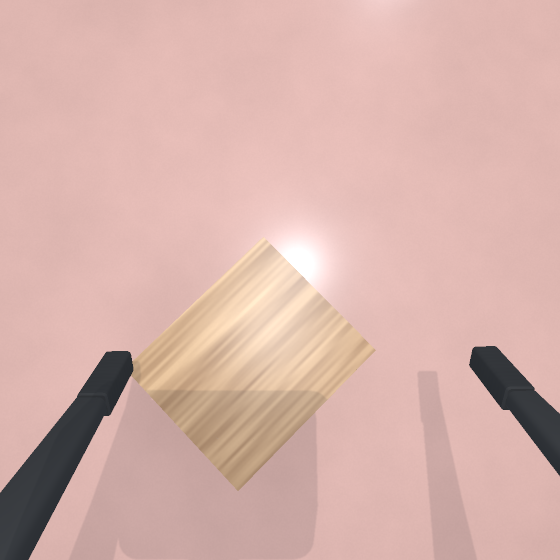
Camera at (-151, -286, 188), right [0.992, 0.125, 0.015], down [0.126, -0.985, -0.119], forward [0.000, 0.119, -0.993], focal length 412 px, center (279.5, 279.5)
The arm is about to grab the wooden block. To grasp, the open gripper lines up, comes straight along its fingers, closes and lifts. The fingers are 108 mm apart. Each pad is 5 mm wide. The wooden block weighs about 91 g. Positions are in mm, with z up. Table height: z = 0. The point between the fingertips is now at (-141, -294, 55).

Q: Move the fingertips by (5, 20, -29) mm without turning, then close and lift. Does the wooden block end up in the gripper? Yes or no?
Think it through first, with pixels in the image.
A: Open fingertips: (179, 306) and (452, 303)
Their height above the table: 25 mm
Way in: a finger hits the wooden block at (158, 336).
Answer: No
